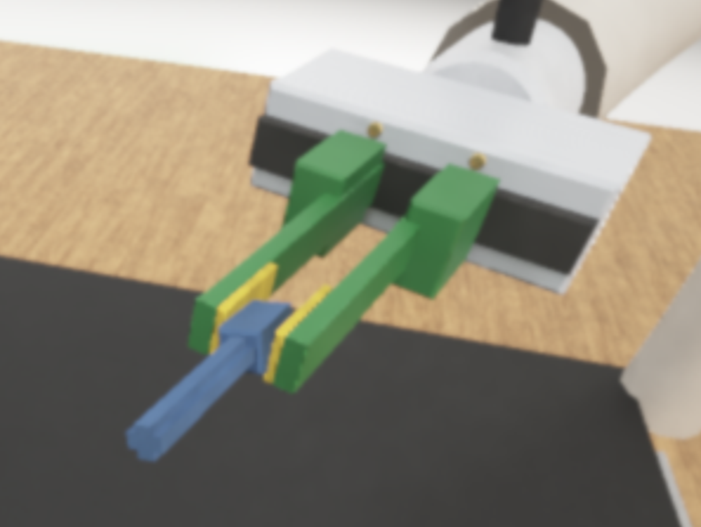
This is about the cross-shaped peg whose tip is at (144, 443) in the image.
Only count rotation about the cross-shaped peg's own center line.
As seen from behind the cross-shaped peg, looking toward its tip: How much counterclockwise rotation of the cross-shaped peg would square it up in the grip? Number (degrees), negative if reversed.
+18

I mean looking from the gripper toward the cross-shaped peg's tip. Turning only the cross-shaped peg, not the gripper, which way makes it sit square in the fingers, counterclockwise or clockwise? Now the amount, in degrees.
counterclockwise, 18 degrees
